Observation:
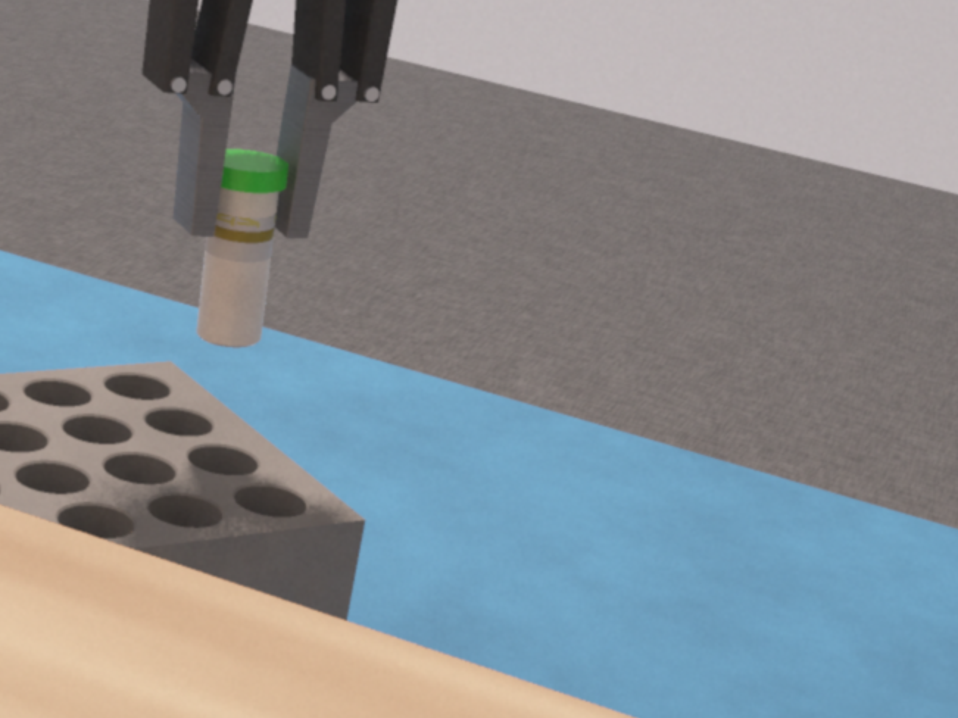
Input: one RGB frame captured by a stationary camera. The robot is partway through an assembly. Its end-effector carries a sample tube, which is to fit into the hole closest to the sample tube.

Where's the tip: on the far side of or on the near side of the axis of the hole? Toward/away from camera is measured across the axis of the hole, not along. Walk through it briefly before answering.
Tip at x=228, y=337, hole at x=223, y=459
Gap along the axis ≈ 40.2 mm
Pushed straight in, it lands at x=211, y=447
Its miss has a component of 9.6 px to the far side
Scale that way ≈ 1.19 px/mm
Offset = 9.6 / 1.19 = 8.1 mm
Answer: far side

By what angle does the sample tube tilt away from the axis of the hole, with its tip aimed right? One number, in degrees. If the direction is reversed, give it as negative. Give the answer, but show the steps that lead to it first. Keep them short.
Tip at x=228, y=337
50 mm back along its center line: x=245, y=191
If it were straight, that would be at x=250, y=192
The difference has a component of 5.4 px left
At about 3.12 px/mm, that's 5.4 / 3.12 = 1.7 mm
Its back end leans asin(1.7 / 50) = 2° that way, so its tip points right
Answer: 2
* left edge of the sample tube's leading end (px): x=199, y=333
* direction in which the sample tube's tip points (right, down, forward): [-0.11, 0.92, 0.38]
